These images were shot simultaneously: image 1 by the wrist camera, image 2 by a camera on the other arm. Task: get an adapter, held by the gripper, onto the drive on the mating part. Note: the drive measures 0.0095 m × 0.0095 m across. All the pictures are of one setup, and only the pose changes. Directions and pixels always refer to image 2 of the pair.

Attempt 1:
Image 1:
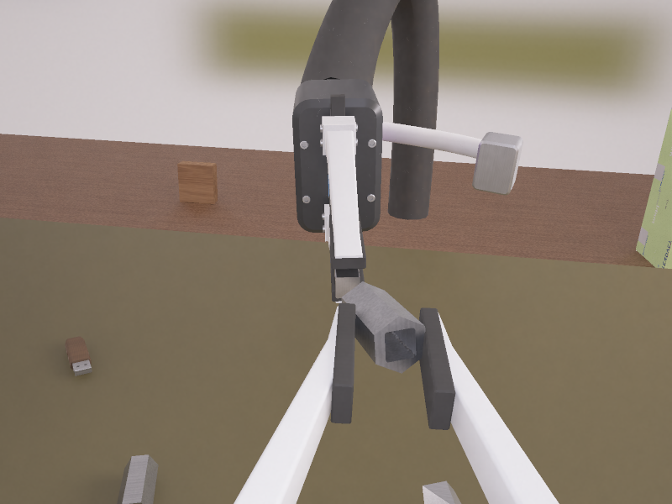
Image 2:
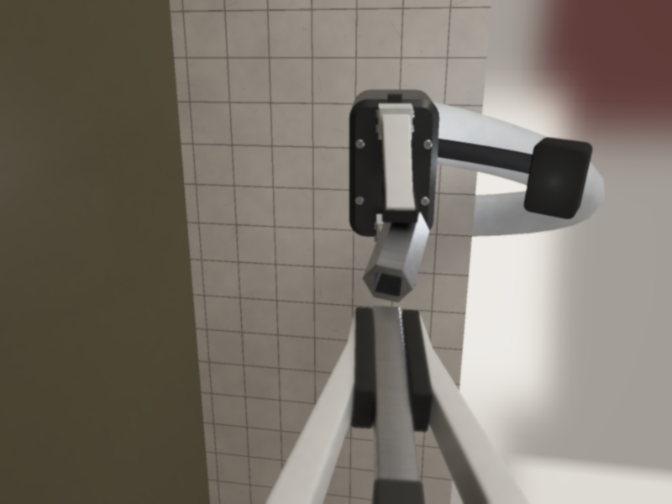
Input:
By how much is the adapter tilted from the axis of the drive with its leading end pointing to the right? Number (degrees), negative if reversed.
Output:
-15
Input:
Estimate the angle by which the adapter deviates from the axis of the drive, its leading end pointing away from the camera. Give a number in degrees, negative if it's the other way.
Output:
+12
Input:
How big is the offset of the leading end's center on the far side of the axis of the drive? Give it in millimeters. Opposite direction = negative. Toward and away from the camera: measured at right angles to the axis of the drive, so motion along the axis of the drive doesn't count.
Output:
-5.0
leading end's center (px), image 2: (387, 284)

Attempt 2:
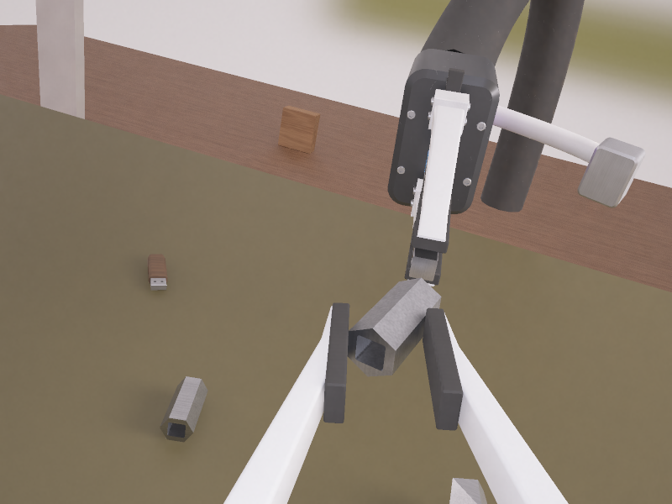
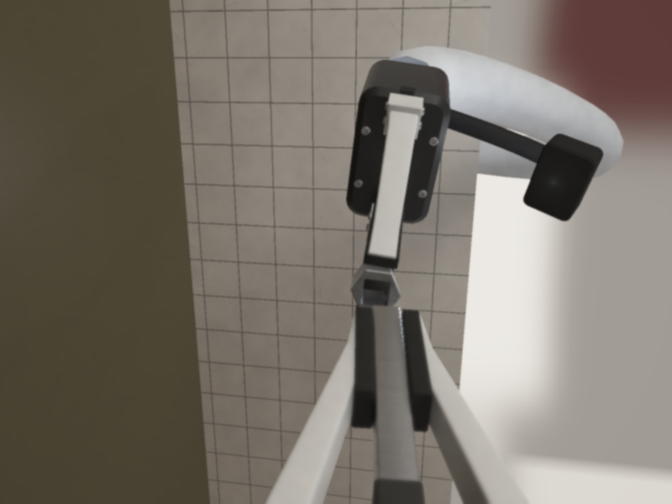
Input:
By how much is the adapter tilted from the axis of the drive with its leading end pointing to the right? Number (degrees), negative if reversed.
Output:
+1
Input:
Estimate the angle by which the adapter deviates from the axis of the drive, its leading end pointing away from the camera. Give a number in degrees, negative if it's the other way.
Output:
-20
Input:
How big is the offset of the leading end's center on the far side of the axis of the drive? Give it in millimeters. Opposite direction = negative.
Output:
-0.3
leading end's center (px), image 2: (375, 293)

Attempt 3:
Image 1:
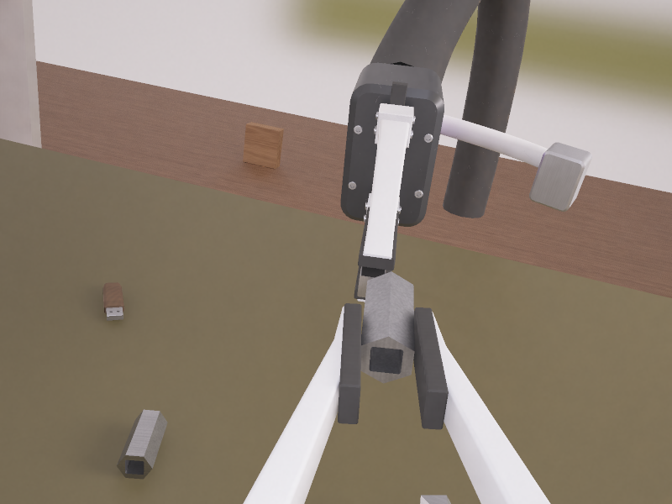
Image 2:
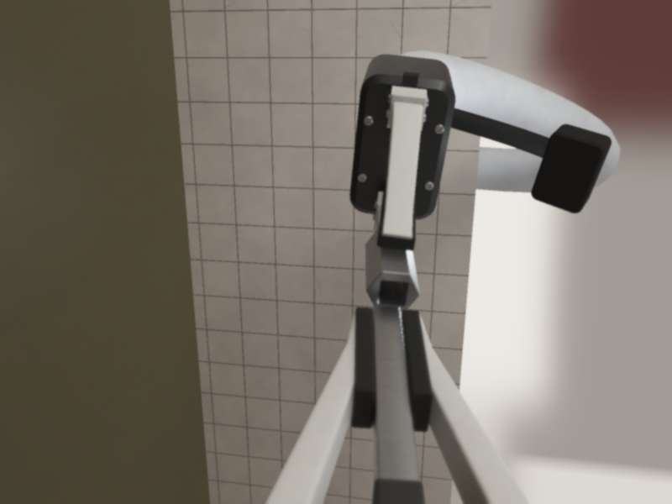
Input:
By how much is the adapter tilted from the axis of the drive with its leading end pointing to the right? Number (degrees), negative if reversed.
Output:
0
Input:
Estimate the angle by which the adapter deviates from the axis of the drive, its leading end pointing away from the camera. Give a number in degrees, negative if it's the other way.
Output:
+1
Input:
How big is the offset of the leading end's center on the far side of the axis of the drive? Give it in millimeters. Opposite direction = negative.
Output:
-6.4
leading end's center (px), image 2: (393, 293)

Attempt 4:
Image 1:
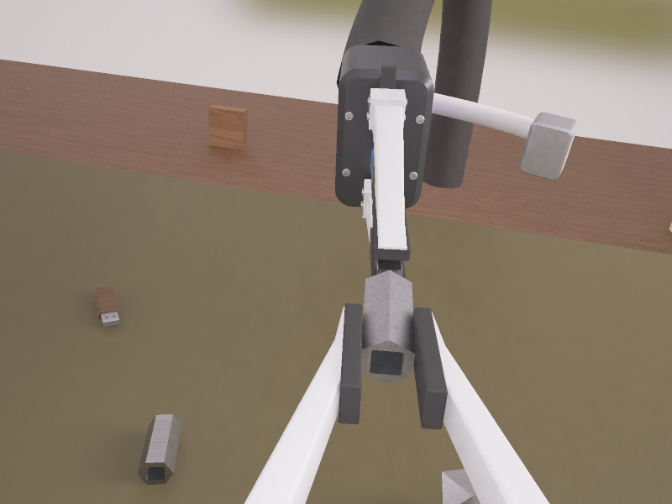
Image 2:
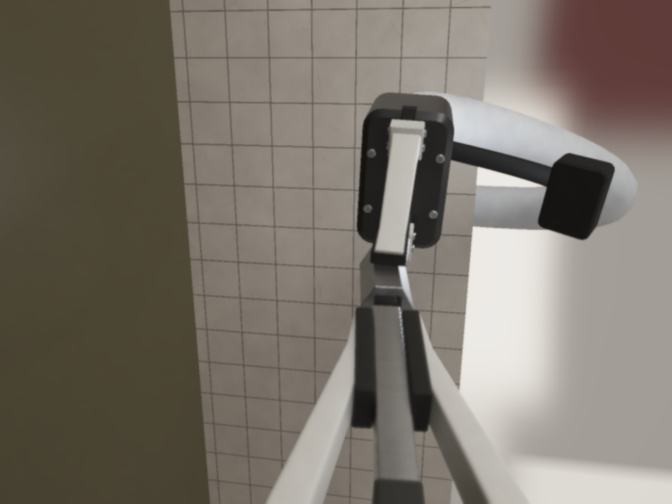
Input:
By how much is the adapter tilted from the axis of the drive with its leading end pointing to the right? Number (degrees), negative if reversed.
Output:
+1
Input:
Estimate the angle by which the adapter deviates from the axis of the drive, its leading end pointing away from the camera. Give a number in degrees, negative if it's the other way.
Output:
-2
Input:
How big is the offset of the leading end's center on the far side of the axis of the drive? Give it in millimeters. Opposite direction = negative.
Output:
+1.0
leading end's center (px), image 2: (387, 307)
